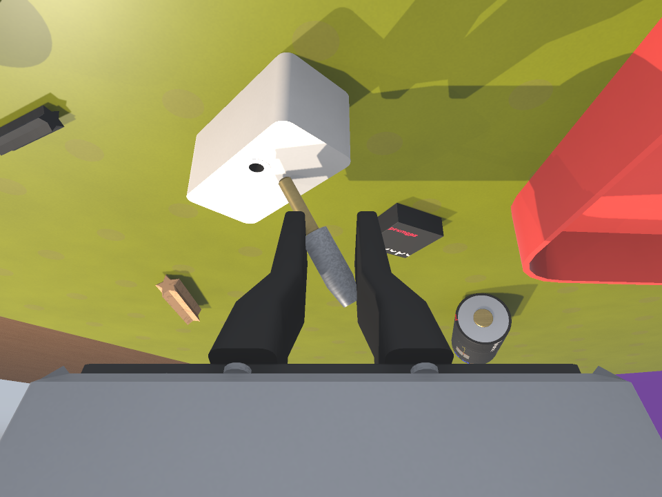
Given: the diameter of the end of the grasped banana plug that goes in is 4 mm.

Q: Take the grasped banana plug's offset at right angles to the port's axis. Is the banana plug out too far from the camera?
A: Yes
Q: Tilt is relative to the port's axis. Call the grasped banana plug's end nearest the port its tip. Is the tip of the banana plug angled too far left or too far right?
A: Too far left
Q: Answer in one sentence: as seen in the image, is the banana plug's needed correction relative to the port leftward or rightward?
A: Its needed correction is leftward.
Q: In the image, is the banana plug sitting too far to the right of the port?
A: Yes
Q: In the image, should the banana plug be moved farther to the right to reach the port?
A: No
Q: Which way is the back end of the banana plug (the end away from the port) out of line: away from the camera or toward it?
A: Away from the camera
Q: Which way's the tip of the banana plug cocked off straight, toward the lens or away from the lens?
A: Toward
